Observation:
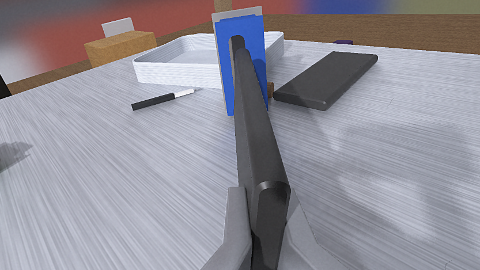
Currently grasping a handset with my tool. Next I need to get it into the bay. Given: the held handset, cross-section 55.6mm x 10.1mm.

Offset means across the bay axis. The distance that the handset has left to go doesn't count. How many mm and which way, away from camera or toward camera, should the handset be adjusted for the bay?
3 mm toward the camera.
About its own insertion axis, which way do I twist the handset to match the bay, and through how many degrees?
Counterclockwise, through 8 degrees.
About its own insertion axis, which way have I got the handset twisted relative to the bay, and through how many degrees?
Clockwise, through 8 degrees.
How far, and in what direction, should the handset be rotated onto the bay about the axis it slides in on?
8 degrees counterclockwise
